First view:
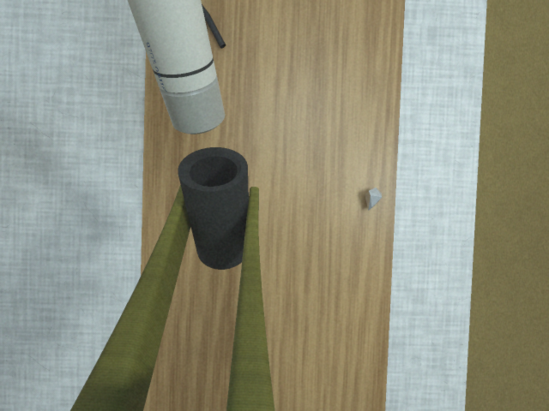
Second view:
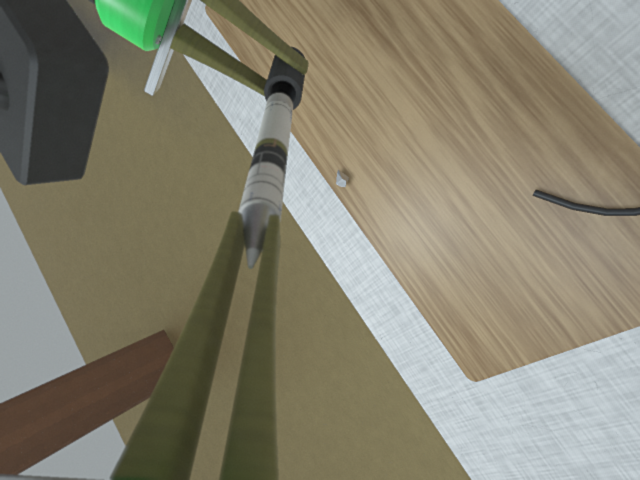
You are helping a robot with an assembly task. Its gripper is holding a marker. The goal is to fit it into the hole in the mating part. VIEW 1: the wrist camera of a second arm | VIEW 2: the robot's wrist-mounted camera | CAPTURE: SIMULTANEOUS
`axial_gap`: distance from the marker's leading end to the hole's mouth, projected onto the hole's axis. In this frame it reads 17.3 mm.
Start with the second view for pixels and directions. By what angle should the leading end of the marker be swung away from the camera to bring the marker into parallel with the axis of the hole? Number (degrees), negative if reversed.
-7
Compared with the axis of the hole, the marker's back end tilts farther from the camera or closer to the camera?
Closer
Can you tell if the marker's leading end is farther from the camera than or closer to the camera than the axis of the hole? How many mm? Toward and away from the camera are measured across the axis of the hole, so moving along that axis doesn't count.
Closer, 2.1 mm
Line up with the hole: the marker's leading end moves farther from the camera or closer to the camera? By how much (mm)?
Farther, 2.1 mm
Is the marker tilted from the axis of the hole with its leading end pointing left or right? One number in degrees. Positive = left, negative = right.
1
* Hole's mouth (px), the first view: [213, 167]
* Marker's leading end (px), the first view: [199, 121]
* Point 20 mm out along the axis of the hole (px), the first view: [205, 110]
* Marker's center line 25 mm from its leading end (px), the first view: [171, 21]
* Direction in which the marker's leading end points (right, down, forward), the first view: [0.07, 0.68, 0.73]
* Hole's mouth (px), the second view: [282, 94]
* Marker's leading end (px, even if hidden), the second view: [279, 105]
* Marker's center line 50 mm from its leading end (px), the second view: [271, 149]
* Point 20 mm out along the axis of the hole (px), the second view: [279, 111]
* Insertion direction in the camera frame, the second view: [0.04, -0.74, 0.67]
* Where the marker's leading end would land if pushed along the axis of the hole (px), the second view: [283, 91]
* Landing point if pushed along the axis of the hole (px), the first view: [206, 169]
